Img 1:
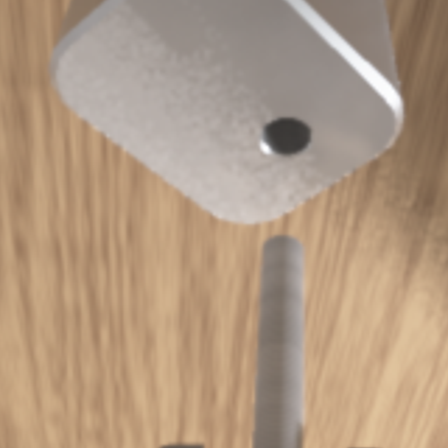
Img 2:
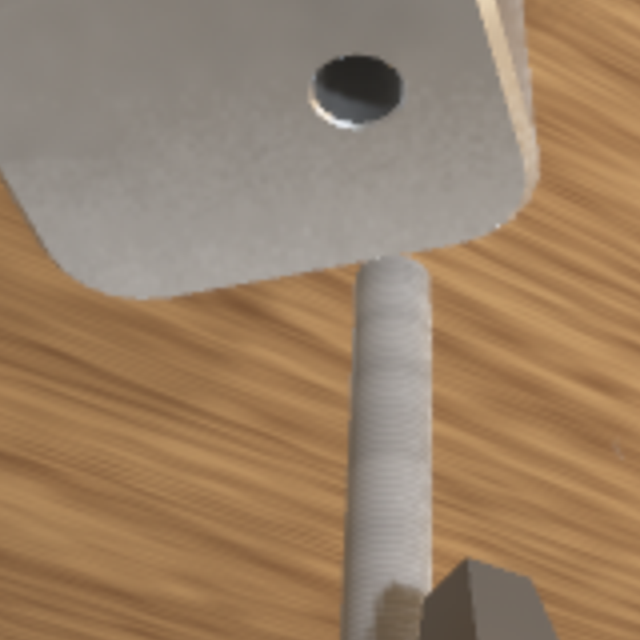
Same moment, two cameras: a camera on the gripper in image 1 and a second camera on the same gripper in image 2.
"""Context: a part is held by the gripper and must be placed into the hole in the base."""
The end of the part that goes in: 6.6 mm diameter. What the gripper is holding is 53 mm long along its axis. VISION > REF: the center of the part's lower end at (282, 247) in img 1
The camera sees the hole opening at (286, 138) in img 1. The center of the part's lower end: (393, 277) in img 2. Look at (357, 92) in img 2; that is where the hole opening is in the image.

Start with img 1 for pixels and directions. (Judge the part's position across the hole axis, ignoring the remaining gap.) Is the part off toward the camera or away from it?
away
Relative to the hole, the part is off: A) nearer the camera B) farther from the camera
B
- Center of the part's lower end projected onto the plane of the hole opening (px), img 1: (282, 155)
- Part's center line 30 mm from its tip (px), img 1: (278, 415)
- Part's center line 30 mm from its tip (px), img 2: (387, 587)
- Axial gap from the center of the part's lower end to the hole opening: 21.7 mm
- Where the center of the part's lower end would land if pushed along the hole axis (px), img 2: (393, 112)
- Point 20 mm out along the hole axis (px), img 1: (287, 221)
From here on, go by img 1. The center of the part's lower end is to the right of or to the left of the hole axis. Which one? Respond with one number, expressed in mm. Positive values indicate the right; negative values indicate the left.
-0.7
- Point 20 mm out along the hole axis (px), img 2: (353, 243)
